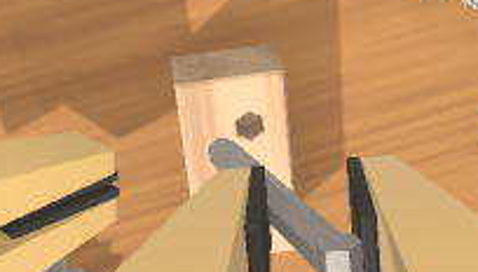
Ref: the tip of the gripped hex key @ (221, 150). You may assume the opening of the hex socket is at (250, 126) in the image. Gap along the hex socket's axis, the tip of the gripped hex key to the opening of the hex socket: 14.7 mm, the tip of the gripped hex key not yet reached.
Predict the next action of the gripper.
Swing the gripped hex key's back end 13 degrees left and 8 degrees to the far side, pivoting on its tip. Shift the gripped hex key 7.7 mm right and 4.0 mm to the far side. Then push it straight in.
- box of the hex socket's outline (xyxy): [236, 113, 264, 140]
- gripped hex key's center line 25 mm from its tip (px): (259, 186)
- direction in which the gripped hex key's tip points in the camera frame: [-0.38, -0.22, 0.90]
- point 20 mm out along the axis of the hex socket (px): (264, 168)
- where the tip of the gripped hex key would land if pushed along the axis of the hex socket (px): (214, 121)
